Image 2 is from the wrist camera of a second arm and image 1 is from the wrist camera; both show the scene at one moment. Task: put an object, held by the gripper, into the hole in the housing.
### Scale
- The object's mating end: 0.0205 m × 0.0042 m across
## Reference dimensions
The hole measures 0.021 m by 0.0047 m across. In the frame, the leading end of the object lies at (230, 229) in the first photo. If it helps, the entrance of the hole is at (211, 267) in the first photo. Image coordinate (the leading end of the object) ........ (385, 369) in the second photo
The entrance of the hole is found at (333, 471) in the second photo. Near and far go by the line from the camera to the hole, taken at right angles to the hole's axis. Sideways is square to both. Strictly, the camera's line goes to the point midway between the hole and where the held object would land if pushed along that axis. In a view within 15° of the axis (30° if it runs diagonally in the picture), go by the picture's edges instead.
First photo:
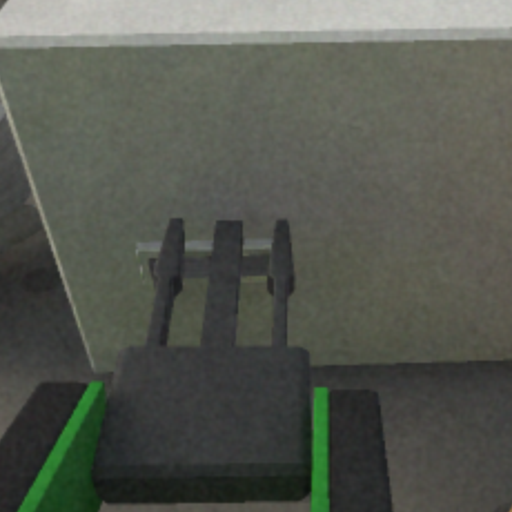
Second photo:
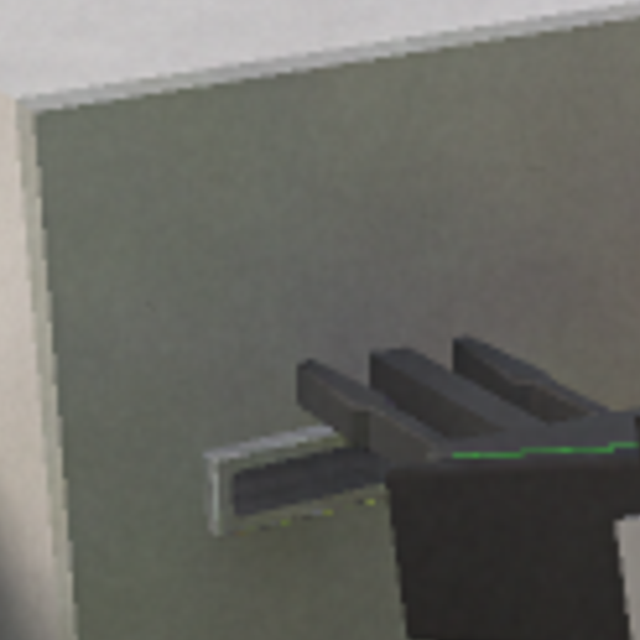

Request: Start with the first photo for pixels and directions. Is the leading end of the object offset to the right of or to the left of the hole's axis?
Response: right

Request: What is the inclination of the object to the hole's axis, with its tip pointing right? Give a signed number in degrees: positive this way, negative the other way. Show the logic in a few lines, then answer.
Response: Tip at (230, 229)
30 mm back along its center line: (215, 371)
If it were straight, that would be at (211, 370)
The difference has a component of 4.2 px right
At about 7.82 px/mm, that's 4.2 / 7.82 = 0.5 mm
Its tail end leans asin(0.5 / 30) = 1° that way, so its tip points left
So: -1

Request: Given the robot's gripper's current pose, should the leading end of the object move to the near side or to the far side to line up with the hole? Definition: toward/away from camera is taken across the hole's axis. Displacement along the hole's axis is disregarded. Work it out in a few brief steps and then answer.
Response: The first photo: tip at (230, 229), hole at (211, 267)
The second photo: tip at (385, 369), hole at (333, 471)
Let g be the gap along the axis, d the offset away from the first photo's camera, and s the offset to the right in the first photo
s ≈ 2.1 mm
In the first photo it looks -6.3 mm out along the axis: 0.65 g + 0.76 d - 0.01 s = -6.3
In the second photo it looks -10.5 mm across the axis (down is positive): 0.87 d - 0.48 s = -10.5
Solving: g = 3.1 mm, d = -10.9 mm
So: far side

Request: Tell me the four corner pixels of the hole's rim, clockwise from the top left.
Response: (146, 258), (272, 254), (274, 275), (151, 279)

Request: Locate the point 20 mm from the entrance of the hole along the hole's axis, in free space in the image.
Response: (198, 352)

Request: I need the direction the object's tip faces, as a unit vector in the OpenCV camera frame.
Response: [-0.06, -0.67, 0.74]

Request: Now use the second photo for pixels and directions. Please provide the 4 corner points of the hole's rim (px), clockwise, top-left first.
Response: (230, 472), (430, 426), (432, 471), (233, 519)

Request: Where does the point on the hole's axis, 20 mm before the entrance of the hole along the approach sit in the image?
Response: (435, 539)

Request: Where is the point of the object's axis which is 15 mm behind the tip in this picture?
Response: (466, 416)

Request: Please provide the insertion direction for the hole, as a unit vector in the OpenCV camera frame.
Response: [-0.52, -0.24, 0.82]

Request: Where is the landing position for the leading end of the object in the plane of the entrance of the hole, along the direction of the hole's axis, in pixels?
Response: (370, 361)

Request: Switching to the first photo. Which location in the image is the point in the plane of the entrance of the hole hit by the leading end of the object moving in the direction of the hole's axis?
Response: (231, 218)

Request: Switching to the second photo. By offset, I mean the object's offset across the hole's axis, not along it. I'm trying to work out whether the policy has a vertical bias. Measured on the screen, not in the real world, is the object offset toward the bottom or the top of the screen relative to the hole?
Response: Top
